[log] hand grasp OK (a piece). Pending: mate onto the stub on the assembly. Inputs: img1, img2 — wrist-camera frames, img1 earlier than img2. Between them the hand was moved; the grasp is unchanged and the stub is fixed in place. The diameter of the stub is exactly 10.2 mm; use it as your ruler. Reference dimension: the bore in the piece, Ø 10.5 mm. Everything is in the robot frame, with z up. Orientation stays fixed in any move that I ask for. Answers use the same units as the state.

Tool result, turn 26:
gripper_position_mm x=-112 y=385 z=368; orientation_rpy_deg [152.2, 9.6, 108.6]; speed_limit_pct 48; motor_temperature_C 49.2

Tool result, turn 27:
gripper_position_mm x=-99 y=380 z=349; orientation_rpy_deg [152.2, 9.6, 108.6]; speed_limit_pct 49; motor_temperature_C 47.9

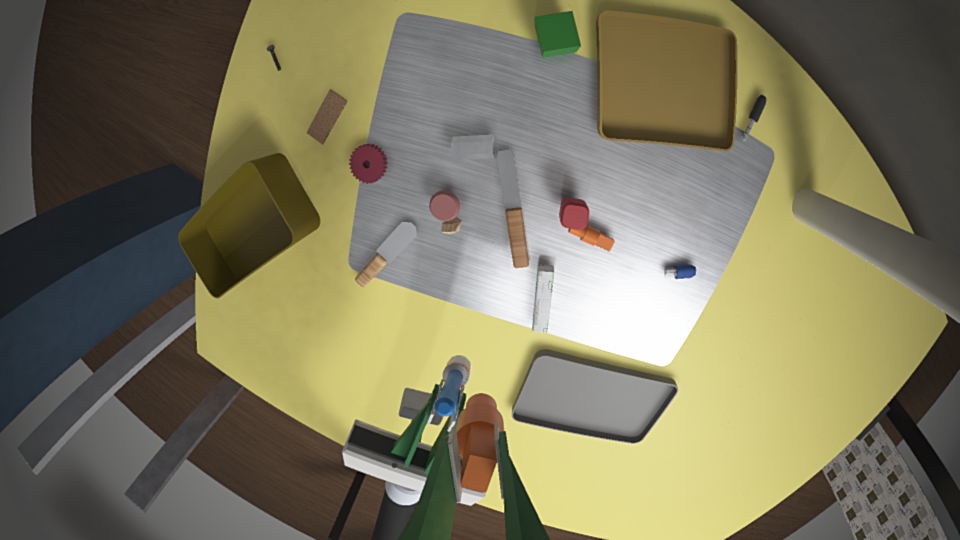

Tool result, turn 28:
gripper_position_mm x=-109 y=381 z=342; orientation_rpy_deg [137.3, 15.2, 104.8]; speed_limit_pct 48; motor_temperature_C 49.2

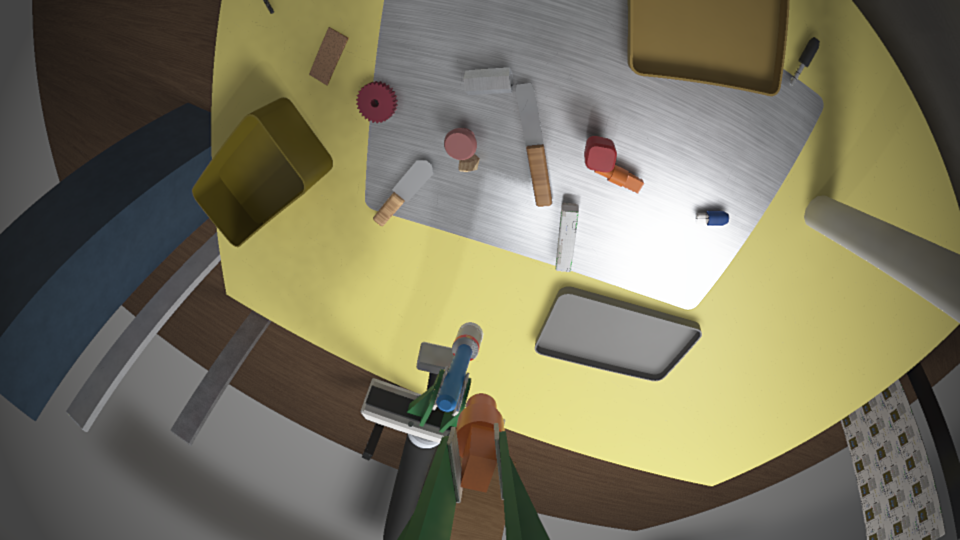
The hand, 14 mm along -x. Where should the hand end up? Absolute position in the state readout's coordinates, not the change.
x=-123 y=381 z=342
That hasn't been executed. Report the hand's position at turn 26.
x=-112 y=385 z=368
